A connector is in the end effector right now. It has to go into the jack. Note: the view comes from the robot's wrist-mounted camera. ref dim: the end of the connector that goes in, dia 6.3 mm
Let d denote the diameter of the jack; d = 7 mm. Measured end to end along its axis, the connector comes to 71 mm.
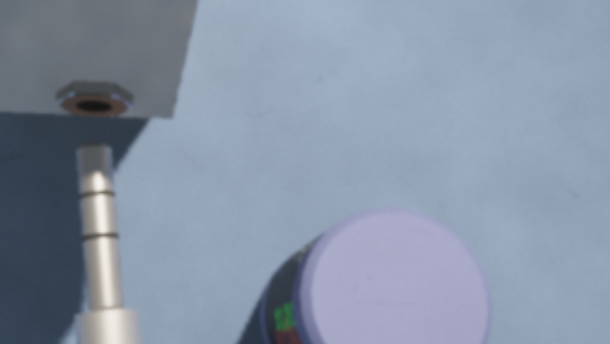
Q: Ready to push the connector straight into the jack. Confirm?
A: No. Swing the connector's rear end 7.3° left, pivoting on its tip. Shift the connector 2.7 mm farther from the camera. Then guide it straight in.
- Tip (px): [93, 145]
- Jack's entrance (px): [94, 106]
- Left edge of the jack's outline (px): [75, 105]
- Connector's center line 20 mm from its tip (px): [102, 255]
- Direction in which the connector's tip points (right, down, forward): [-0.09, -0.97, 0.24]
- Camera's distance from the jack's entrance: 15.1 cm
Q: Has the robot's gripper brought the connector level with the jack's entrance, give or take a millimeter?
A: No
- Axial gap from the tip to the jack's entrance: 8.4 mm
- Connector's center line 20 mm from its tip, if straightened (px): [87, 255]
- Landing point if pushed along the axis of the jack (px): [95, 101]
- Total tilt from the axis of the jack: 7.3°
